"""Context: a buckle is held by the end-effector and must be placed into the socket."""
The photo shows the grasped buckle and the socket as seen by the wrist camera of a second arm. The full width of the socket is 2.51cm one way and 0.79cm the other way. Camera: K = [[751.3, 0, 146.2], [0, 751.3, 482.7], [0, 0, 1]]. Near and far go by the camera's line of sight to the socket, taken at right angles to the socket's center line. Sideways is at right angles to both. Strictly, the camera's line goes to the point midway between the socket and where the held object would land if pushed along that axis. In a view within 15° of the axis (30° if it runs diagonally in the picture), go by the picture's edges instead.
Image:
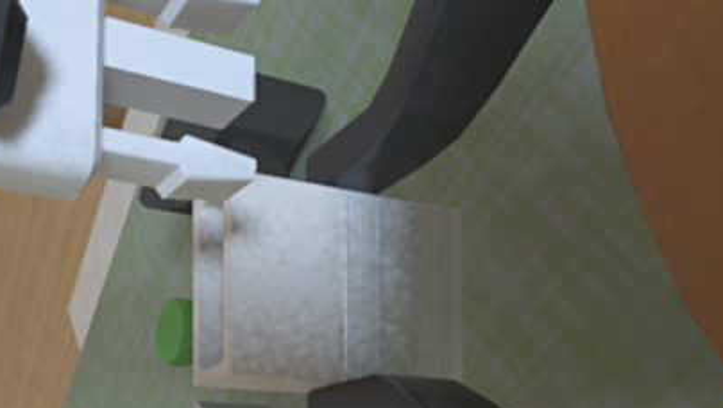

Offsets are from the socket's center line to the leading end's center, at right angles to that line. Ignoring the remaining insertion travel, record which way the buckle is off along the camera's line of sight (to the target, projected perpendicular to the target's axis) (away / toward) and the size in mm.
Toward, 16 mm

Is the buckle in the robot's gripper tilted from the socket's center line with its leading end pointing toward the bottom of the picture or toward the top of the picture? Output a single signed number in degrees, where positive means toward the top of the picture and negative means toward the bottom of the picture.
-1.0

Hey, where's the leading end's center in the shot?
(241, 95)

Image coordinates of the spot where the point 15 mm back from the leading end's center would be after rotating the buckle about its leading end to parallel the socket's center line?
(118, 68)

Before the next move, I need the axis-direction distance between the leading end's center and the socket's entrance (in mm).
8

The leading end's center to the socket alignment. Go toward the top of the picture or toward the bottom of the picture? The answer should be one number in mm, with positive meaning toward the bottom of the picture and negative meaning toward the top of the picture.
23

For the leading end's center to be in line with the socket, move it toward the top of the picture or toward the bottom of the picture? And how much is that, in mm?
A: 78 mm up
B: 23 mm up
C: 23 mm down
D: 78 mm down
C

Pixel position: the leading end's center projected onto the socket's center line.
(160, 276)

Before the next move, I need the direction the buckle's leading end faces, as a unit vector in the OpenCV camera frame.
[0.92, 0.02, 0.38]

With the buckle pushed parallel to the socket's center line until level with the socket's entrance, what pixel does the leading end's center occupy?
(301, 108)

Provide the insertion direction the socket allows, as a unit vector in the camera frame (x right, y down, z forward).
[0.93, 0.00, 0.37]

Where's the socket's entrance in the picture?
(211, 282)

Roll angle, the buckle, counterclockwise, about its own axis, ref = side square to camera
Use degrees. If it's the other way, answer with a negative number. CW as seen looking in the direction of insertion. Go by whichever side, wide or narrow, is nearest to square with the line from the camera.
30.4

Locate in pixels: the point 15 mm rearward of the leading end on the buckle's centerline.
(118, 65)
